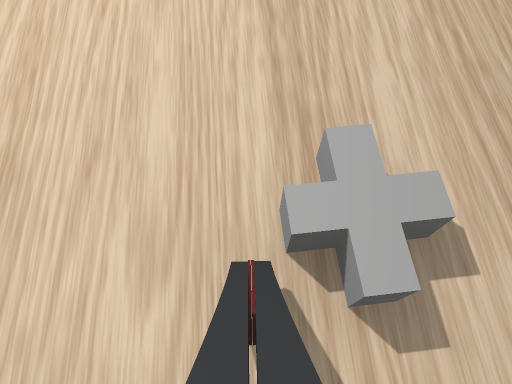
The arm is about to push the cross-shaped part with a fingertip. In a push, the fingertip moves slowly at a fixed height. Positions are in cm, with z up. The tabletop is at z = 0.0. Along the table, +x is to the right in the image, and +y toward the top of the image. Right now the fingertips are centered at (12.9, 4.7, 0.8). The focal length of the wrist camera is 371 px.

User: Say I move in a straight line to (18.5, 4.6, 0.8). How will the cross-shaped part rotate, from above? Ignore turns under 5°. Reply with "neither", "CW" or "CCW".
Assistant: CCW

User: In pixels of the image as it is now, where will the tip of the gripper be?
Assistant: (385, 277)

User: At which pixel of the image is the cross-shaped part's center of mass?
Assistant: (359, 213)

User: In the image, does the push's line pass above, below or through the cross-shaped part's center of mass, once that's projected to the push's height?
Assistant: Below it
